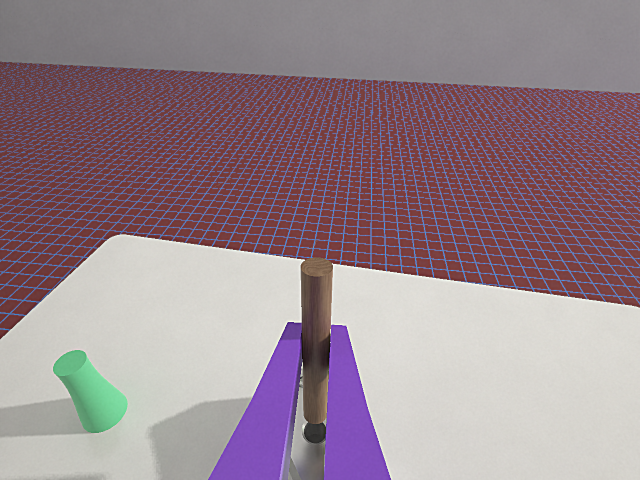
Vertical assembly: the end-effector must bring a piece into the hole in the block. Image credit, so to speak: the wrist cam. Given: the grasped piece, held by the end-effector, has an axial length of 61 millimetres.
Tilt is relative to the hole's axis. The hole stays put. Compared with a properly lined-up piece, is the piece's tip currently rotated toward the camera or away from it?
The tip is rotated 7° toward the camera.
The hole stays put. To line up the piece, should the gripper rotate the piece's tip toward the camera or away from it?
Rotate the tip 7° away from the camera.
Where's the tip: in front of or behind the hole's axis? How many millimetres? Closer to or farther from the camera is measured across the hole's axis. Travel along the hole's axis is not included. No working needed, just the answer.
in front, 1.1 mm
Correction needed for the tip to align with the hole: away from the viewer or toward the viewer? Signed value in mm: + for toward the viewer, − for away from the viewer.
-1.1
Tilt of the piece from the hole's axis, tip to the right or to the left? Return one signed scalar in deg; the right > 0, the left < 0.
0
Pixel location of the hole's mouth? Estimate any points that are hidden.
[315, 430]
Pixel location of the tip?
[315, 412]
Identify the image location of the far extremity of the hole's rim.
[315, 418]
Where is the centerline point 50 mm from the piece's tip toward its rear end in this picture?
[316, 300]
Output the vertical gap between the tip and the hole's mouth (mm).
15.5 mm
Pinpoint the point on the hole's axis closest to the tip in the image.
[315, 409]
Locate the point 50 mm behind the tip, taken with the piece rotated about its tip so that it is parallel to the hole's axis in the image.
[317, 316]
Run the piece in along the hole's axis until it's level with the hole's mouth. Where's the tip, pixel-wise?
[314, 433]
